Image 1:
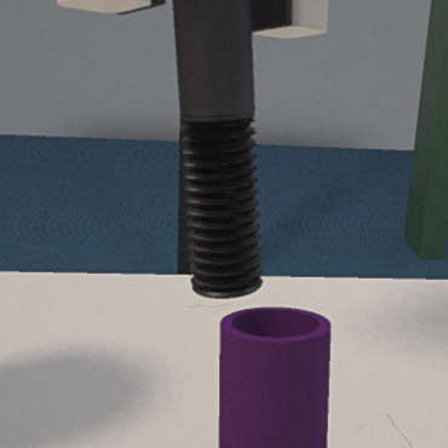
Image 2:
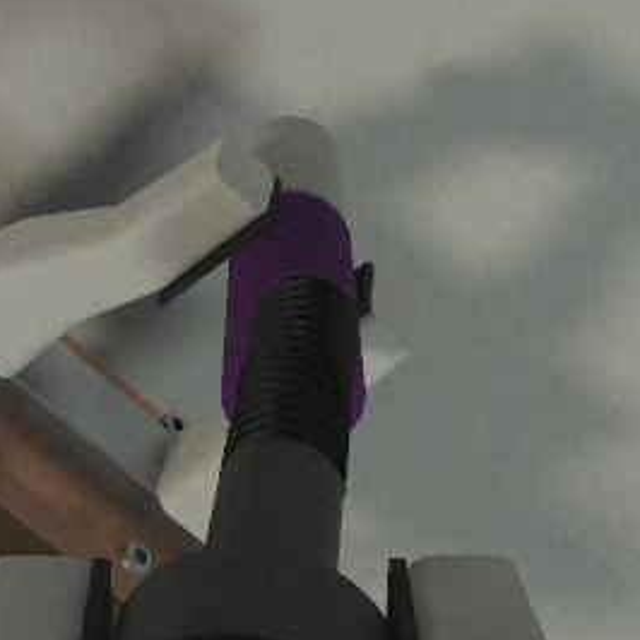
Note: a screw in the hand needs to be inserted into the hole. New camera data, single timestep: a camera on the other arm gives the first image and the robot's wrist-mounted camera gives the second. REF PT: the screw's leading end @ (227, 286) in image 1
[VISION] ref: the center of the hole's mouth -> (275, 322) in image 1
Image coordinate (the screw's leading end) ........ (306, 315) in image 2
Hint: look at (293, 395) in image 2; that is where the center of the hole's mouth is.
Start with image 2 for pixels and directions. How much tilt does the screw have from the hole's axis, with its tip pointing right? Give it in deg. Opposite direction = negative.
6

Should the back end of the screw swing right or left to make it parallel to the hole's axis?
right

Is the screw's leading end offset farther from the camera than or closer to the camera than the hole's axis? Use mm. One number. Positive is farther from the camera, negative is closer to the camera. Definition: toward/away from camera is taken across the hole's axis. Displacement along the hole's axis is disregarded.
-12.6

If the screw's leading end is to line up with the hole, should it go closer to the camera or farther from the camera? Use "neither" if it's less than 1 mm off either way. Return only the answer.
farther

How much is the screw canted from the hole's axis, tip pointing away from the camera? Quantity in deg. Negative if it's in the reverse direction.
-1

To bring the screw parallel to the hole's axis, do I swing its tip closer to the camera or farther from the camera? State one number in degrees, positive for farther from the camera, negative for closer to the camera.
1
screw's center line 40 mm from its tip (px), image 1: (213, 36)
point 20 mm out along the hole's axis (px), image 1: (278, 191)
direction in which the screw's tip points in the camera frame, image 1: [0.03, 0.97, 0.24]
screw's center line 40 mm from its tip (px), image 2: (267, 583)
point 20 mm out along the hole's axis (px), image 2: (295, 513)
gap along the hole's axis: 2.8 mm
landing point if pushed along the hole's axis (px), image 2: (306, 302)
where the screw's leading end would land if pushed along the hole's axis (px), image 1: (227, 303)

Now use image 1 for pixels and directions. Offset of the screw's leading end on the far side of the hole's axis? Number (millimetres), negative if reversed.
10.1

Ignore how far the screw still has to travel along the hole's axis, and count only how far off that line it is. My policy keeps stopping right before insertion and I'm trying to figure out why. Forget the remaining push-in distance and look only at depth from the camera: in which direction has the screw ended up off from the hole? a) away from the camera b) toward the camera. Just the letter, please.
a
